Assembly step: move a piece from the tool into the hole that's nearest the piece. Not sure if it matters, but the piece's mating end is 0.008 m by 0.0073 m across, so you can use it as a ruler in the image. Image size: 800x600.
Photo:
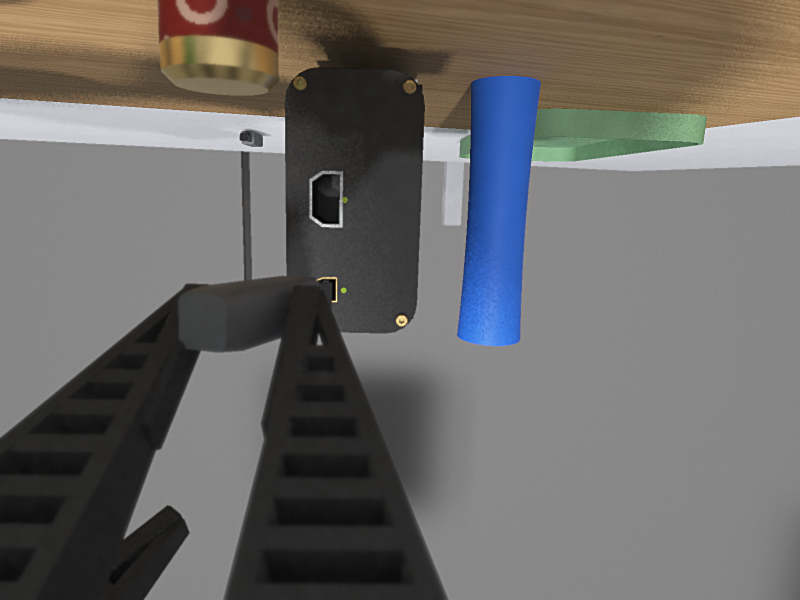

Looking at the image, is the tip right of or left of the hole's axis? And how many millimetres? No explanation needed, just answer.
Right, 4 mm

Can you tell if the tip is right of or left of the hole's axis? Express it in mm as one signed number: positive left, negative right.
-4

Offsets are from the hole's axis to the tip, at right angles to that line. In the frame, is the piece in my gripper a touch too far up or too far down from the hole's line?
up

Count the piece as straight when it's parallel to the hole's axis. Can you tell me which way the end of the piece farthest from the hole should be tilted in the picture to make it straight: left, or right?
Right

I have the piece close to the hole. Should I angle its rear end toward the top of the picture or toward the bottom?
Bottom

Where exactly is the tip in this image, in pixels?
(320, 296)

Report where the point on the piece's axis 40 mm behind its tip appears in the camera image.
(227, 317)

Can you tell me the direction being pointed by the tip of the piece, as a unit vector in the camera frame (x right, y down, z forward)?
[0.34, -0.10, 0.94]

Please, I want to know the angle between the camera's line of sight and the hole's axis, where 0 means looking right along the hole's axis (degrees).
12°

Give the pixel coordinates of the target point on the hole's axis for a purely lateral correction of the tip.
(306, 321)

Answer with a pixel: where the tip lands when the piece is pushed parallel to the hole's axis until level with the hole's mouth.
(336, 270)
